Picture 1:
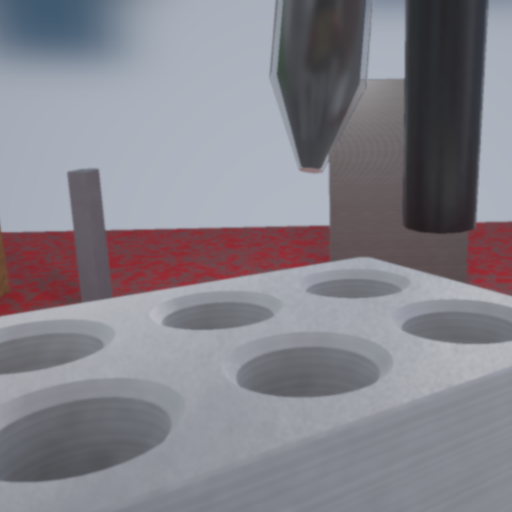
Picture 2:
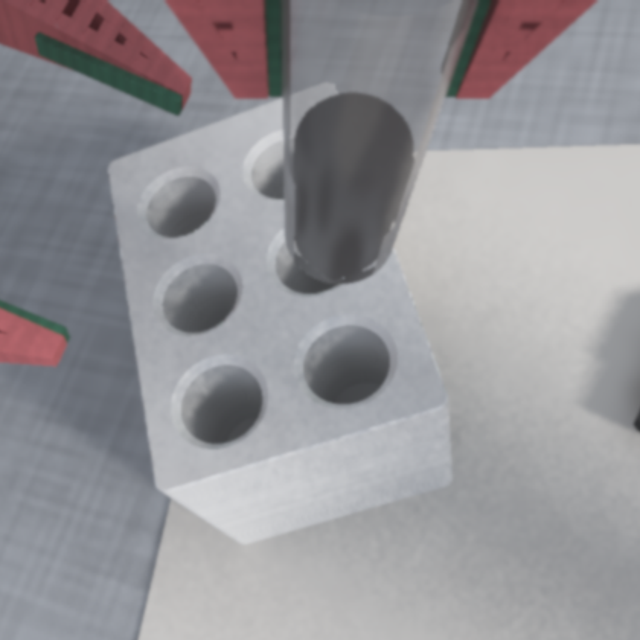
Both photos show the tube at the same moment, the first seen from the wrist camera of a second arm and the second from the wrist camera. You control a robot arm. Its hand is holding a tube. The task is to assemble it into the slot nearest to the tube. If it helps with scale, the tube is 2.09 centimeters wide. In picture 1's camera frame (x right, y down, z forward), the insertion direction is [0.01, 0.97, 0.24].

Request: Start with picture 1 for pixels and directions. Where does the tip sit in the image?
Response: (310, 170)
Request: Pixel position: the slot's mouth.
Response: (353, 282)
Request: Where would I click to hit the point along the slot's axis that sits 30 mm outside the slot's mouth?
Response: (352, 145)
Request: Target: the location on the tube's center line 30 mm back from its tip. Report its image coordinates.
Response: (322, 31)
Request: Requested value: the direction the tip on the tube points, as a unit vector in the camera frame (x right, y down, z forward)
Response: [-0.08, 1.00, -0.04]
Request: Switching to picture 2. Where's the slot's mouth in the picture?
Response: (344, 360)
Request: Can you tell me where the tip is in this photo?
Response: (333, 271)
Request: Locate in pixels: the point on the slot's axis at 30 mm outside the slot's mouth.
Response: (321, 296)
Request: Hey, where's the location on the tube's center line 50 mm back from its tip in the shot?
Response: (355, 132)
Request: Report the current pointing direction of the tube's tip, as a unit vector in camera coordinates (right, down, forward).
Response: [0.00, 0.20, 0.98]
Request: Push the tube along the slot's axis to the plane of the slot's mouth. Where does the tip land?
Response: (351, 327)
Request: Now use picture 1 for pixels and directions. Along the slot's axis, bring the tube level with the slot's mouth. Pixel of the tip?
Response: (313, 284)
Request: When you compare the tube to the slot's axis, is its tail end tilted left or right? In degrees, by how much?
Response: right, 5°
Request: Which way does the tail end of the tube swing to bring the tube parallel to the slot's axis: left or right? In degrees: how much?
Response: left, 5°
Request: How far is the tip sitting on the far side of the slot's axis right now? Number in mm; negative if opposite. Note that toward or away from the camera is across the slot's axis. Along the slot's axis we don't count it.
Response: -1.5
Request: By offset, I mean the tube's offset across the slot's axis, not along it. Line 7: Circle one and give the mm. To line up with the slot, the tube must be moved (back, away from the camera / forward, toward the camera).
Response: Back, away from the camera, 1.5 mm
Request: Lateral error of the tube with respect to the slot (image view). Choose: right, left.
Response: Left
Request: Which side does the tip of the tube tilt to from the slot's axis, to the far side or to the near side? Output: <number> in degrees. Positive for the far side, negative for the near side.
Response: -16
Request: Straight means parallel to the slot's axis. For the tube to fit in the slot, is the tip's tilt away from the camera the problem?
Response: No
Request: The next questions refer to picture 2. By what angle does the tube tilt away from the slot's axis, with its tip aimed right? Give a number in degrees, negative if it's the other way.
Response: -10
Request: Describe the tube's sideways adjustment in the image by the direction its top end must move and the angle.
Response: Left, 10°
